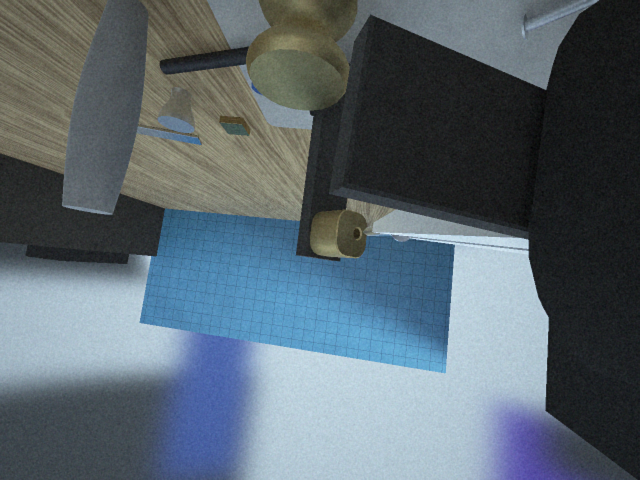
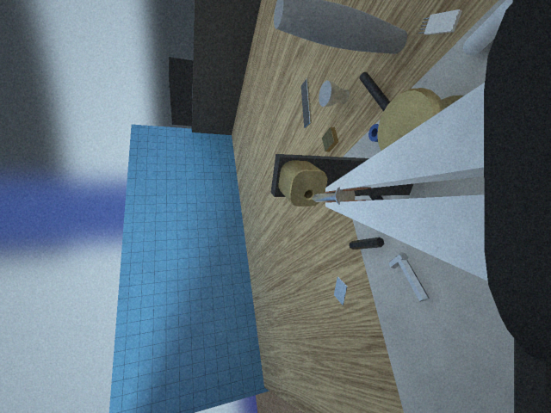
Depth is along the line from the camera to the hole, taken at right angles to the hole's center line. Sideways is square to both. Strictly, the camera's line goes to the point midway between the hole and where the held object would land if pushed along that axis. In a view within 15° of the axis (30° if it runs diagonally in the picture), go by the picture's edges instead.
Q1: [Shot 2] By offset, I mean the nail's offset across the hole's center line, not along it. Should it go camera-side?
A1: Yes.
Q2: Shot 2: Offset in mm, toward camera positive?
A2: -2.0 mm
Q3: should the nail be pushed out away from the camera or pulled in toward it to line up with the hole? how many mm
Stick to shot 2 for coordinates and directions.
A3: pulled in toward the camera, 2.0 mm
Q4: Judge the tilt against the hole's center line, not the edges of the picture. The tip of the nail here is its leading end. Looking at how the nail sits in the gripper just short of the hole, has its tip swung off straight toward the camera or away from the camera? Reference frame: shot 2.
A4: Its tip has swung 19° away from the camera.
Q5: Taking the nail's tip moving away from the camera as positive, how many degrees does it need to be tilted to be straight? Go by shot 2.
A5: -19°
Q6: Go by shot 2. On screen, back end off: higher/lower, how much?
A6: Higher, 18°
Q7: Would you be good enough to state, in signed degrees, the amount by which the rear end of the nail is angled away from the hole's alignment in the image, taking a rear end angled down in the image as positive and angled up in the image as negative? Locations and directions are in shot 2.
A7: -18°
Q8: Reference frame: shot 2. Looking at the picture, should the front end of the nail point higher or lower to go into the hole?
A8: higher
